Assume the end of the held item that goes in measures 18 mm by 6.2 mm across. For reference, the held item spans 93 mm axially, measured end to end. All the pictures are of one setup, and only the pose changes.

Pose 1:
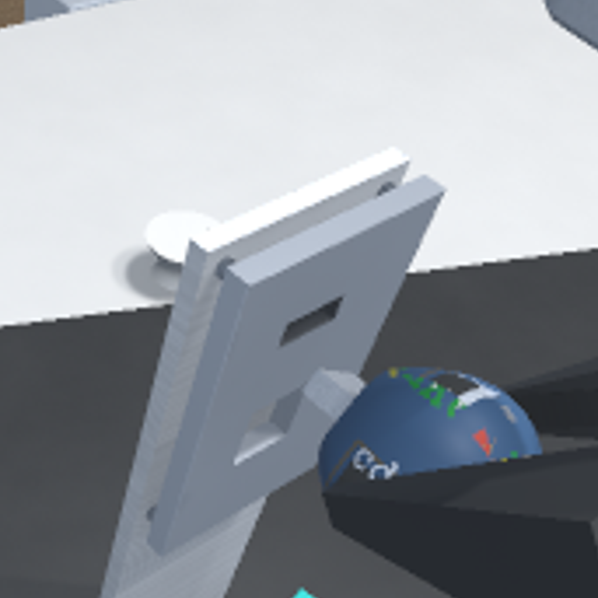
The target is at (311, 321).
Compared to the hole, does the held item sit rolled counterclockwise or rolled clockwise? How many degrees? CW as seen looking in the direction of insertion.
31° clockwise
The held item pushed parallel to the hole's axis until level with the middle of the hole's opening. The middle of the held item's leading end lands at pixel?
(274, 339)

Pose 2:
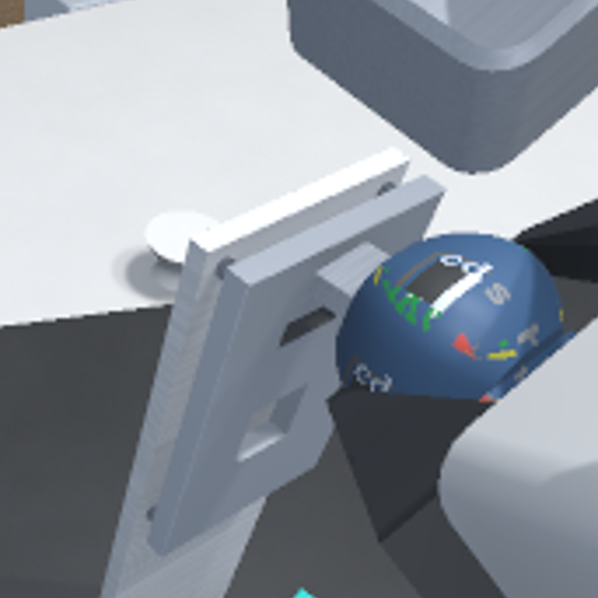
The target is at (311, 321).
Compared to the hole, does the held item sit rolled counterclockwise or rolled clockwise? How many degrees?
1° counterclockwise
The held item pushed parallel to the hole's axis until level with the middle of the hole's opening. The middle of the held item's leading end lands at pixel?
(334, 265)

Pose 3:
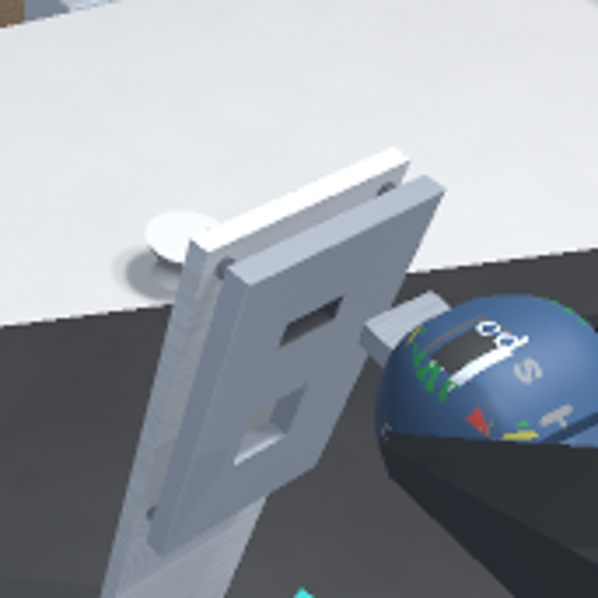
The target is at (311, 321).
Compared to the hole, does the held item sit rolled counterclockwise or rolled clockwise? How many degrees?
8° counterclockwise
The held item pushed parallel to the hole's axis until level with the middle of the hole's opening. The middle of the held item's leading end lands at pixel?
(333, 272)

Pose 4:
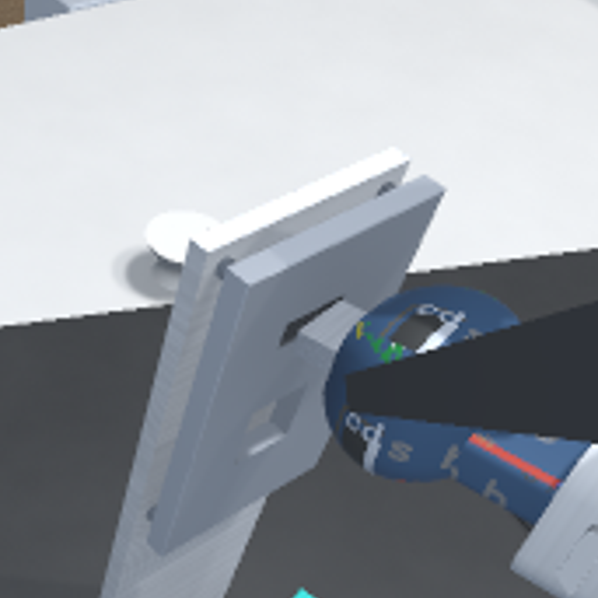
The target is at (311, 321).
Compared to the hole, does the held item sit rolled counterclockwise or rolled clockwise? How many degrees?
2° clockwise
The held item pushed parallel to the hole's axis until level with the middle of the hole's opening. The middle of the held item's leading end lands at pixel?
(310, 321)

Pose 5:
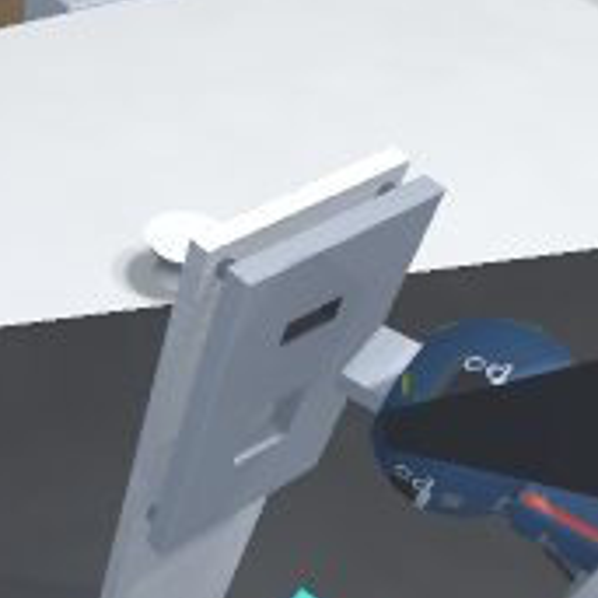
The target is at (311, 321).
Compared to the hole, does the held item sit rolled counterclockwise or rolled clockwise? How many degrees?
11° counterclockwise
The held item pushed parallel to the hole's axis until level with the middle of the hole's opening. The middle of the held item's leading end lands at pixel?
(316, 324)

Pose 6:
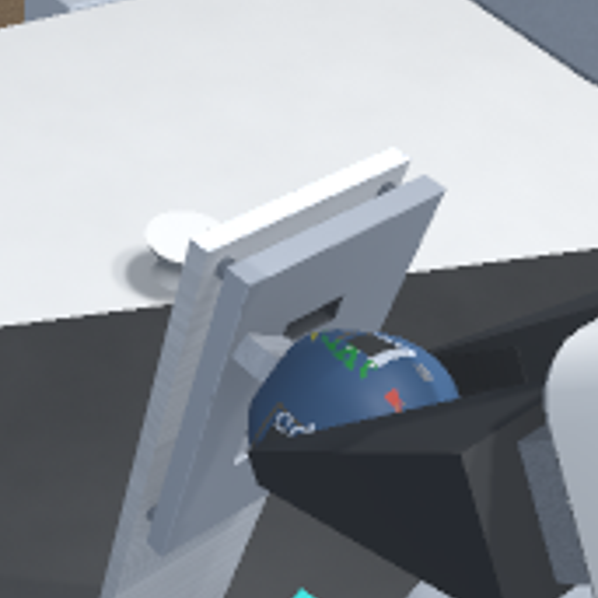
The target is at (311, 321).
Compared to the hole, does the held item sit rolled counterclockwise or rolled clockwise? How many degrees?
28° clockwise
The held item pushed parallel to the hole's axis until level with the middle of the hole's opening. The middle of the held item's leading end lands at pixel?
(257, 345)

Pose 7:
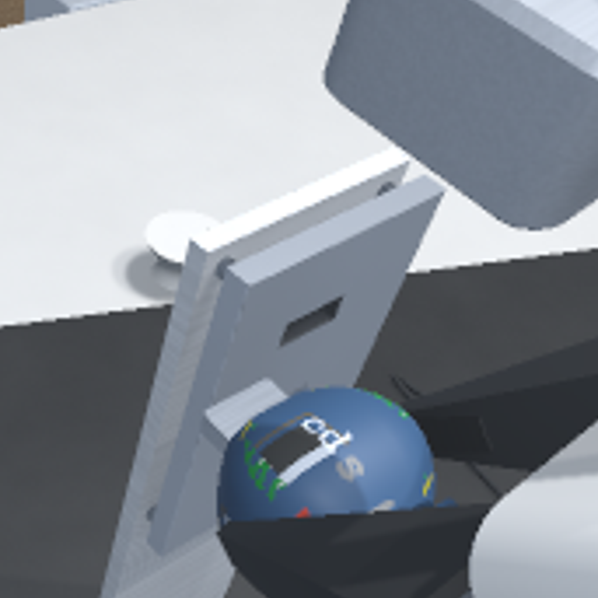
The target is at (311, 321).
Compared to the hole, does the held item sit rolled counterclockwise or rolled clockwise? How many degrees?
6° counterclockwise
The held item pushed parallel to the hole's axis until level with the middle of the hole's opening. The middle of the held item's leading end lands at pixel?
(205, 379)

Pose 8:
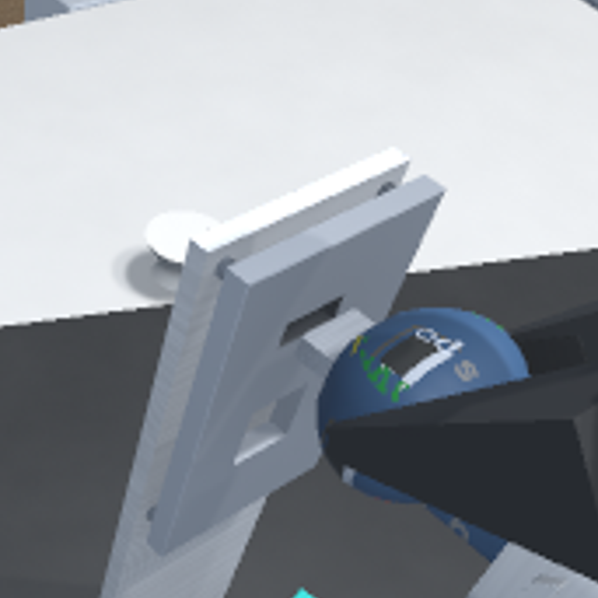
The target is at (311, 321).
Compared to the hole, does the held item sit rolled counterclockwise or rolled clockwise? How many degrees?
0°
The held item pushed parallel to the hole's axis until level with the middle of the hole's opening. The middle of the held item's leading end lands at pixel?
(311, 321)
